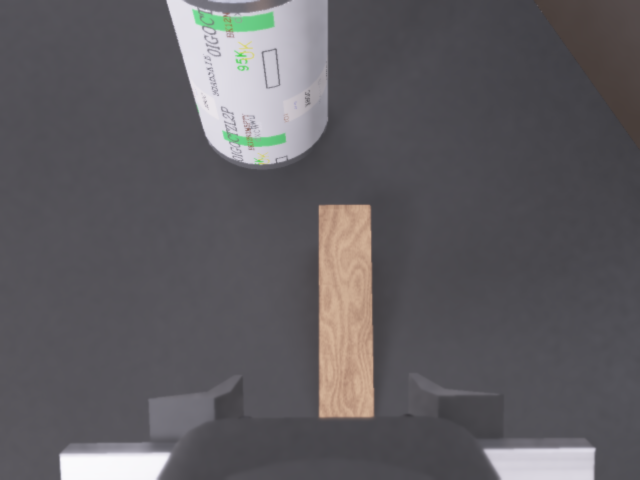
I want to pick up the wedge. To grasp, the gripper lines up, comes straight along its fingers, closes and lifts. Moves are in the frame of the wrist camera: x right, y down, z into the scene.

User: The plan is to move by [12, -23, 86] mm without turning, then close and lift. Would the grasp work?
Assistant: No

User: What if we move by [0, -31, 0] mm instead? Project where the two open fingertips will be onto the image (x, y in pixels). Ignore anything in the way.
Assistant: [243, 296] and [408, 293]

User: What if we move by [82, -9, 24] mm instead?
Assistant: [494, 354] and [638, 352]

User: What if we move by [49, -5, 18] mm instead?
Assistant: [399, 370] and [548, 368]

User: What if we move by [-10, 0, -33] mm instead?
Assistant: [182, 441] and [388, 439]
